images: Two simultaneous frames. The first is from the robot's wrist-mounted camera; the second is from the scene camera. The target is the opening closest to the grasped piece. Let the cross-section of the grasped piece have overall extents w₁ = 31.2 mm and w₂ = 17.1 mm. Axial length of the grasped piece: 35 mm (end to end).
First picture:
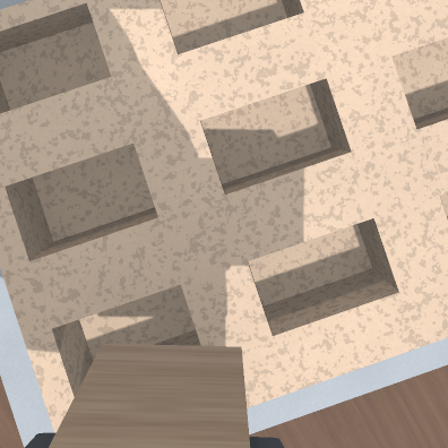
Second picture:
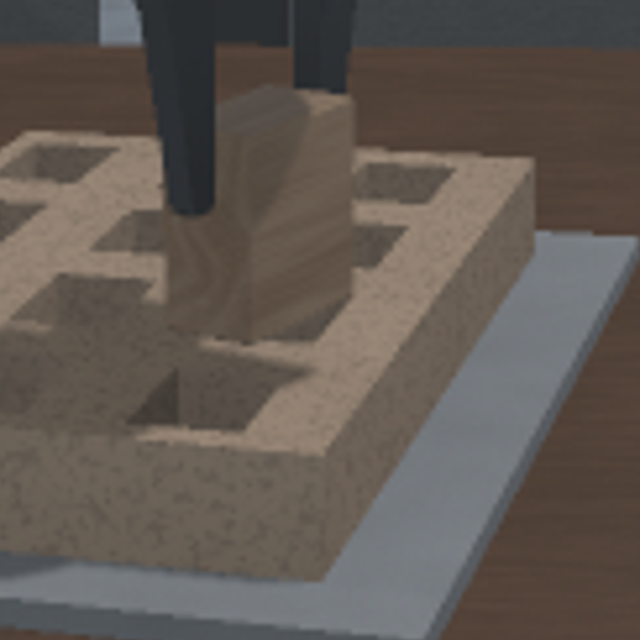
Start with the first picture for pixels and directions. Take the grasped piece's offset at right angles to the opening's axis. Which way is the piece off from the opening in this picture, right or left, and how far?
Right, 12 mm

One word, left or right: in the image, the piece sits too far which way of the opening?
right

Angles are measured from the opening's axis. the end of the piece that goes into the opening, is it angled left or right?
right

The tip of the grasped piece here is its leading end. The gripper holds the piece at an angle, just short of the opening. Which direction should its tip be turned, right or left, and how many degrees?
Left, 2 degrees

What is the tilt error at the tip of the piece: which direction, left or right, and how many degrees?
Right, 2°

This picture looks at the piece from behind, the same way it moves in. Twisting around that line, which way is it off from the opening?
Clockwise.

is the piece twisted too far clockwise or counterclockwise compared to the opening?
clockwise

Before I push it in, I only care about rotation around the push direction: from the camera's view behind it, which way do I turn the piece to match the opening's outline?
Counterclockwise
